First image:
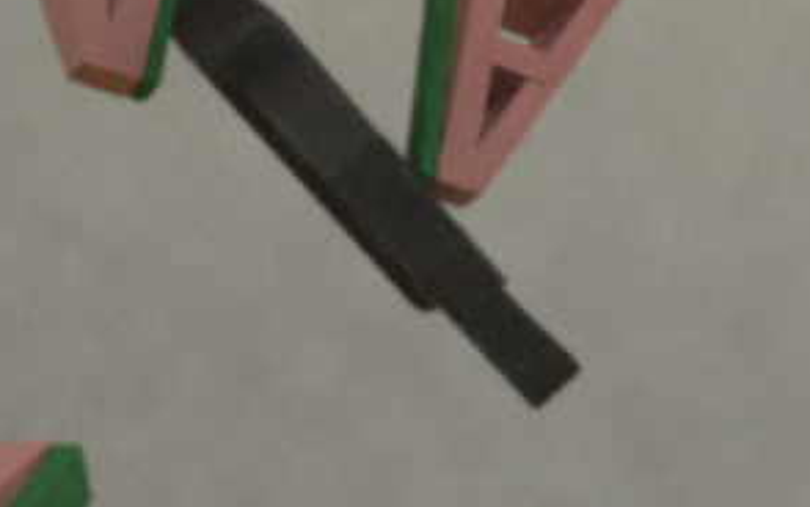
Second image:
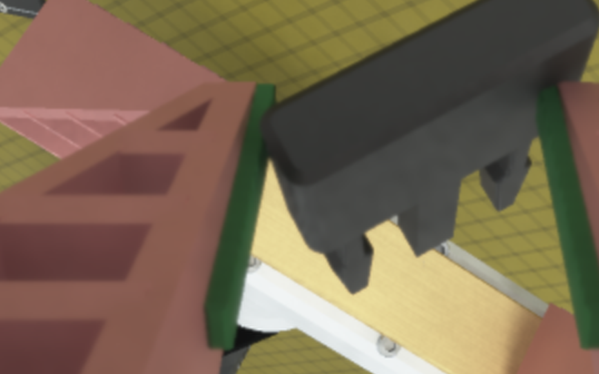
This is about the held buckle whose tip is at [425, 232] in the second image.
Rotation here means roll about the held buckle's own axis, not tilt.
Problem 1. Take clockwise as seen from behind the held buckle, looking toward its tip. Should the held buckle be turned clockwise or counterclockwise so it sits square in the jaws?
clockwise

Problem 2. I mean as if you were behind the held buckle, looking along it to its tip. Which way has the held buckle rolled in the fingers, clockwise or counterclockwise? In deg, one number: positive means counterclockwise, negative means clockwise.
30
